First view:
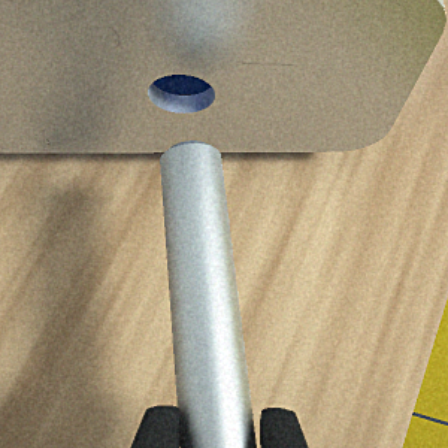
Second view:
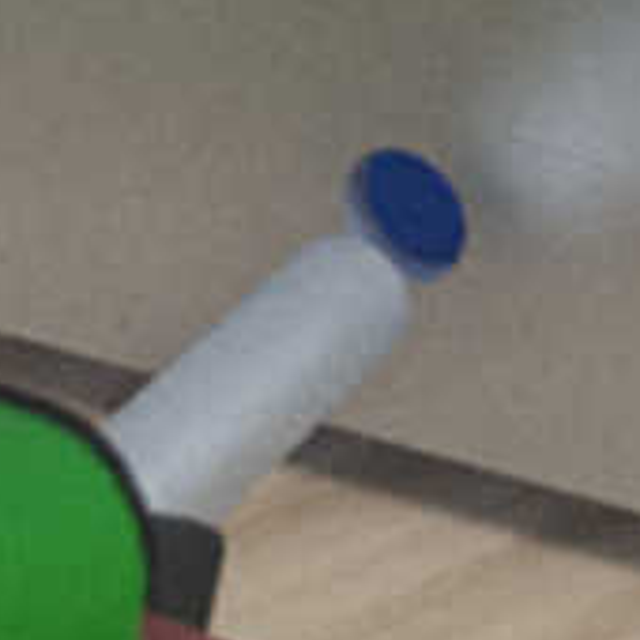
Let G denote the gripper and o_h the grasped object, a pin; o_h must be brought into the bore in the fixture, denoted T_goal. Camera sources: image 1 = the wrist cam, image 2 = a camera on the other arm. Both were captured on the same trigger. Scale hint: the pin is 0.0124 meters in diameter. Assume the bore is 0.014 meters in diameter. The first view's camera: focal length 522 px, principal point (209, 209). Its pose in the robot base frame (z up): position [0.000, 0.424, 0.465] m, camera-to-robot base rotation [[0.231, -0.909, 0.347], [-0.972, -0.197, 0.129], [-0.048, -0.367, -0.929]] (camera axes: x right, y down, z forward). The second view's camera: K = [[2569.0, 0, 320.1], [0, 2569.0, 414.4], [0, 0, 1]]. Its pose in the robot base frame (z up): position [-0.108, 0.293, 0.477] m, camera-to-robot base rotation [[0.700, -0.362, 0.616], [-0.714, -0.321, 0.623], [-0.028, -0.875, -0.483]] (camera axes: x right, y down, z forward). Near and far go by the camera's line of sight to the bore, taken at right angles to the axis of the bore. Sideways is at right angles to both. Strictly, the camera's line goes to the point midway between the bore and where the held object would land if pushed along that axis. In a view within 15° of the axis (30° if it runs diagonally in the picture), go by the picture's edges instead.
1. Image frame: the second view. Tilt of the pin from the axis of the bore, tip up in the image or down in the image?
up

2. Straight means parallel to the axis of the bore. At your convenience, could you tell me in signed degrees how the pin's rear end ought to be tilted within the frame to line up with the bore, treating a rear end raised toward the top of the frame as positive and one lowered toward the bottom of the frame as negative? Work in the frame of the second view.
+4°
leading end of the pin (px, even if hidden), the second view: (355, 291)

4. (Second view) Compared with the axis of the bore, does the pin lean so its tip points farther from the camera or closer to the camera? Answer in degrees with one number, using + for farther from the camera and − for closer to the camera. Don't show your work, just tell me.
6

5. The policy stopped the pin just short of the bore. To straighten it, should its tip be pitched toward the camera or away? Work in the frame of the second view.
Its tip should be pitched toward the camera.
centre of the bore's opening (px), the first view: (181, 95)
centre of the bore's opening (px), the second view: (403, 216)
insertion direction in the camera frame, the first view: [0.02, -0.93, 0.37]
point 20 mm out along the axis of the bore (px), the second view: (291, 296)
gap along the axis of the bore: 12.1 mm
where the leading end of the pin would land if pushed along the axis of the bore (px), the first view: (191, 101)
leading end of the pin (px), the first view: (189, 152)
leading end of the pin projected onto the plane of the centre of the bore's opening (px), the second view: (421, 243)
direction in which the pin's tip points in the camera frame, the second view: [0.43, -0.43, 0.79]

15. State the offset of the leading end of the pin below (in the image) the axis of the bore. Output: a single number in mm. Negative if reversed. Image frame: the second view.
3.1

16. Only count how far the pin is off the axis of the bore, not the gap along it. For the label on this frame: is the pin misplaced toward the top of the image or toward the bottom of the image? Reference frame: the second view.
Bottom
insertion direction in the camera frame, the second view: [0.53, -0.42, 0.73]
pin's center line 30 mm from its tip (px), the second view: (206, 432)

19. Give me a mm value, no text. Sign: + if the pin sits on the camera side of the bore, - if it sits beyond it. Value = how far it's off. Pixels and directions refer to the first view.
-2.2
